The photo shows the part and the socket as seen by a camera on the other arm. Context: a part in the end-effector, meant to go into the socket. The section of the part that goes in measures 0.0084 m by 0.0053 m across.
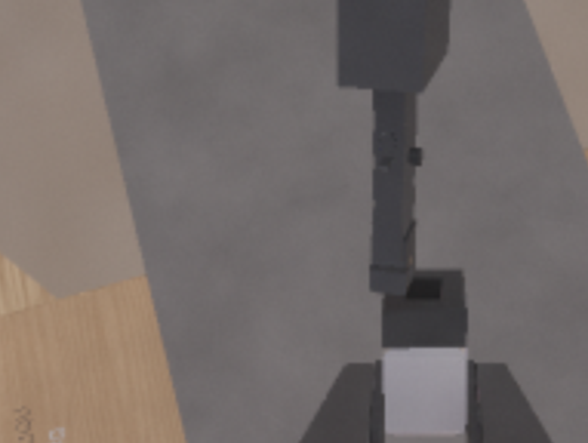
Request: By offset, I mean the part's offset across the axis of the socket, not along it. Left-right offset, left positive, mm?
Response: 4.9 mm
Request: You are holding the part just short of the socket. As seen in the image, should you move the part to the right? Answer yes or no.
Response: Yes
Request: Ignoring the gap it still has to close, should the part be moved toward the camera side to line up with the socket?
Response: No
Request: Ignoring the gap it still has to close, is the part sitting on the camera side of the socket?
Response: Yes
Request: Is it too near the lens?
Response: Yes
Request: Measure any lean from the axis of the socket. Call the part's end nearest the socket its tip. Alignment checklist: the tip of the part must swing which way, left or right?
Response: right
